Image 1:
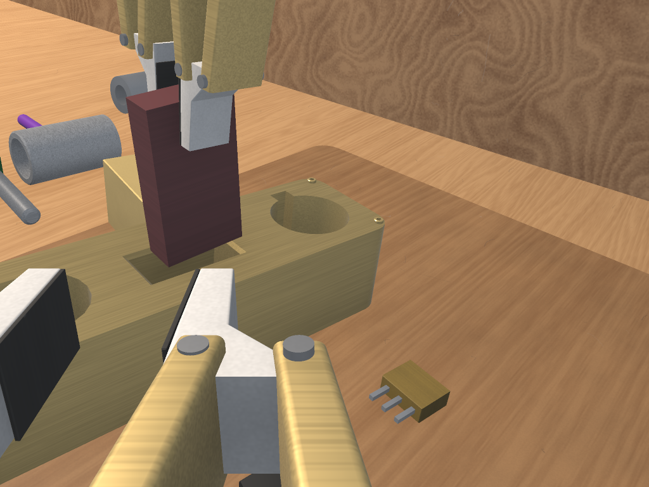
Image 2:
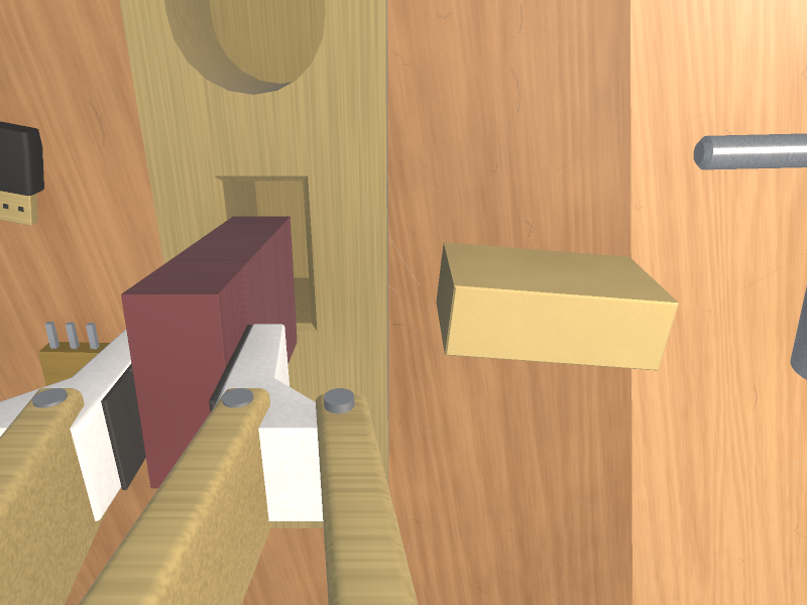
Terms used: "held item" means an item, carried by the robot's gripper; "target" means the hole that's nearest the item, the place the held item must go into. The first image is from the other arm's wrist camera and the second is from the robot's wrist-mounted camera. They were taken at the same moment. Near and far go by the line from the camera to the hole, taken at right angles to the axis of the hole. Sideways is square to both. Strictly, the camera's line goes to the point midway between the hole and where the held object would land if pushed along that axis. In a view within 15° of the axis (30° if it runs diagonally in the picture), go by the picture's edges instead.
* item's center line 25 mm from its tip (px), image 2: x=245, y=310
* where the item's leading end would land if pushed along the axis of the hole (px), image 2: x=268, y=276
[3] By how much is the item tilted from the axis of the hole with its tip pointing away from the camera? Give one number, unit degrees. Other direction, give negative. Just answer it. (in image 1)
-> 3
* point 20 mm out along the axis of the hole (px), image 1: x=185, y=215
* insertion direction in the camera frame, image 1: [-0.10, 0.85, 0.51]
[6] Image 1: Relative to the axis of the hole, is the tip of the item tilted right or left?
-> right
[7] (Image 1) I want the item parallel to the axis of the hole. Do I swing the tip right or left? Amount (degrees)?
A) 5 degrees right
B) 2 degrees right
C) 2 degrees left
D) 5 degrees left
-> D
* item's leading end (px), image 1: x=197, y=243
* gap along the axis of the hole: 0.40 cm
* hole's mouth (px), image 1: x=185, y=254
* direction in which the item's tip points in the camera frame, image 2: [0.00, -0.32, 0.95]
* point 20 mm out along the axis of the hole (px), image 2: x=253, y=284
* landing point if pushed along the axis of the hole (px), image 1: x=197, y=250
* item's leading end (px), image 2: x=266, y=281
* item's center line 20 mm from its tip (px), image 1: x=193, y=205
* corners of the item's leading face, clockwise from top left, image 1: x=150, y=250, x=222, y=221, x=242, y=236, x=168, y=267
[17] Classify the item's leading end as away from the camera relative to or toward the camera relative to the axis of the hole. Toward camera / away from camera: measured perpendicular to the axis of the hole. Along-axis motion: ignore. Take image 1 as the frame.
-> away
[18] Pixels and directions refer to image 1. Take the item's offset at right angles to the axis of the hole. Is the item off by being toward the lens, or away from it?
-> Away from the lens, 2.7 mm.
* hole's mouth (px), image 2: x=268, y=257
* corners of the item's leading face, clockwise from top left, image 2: x=232, y=216, x=290, y=216, x=297, y=342, x=243, y=341
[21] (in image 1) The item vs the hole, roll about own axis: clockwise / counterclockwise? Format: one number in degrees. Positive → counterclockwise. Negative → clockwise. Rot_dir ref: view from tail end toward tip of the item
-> 0
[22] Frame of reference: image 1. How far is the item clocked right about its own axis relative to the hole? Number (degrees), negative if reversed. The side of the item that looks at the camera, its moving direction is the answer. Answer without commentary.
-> 0
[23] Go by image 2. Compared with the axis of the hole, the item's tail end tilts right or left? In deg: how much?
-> 3 degrees left
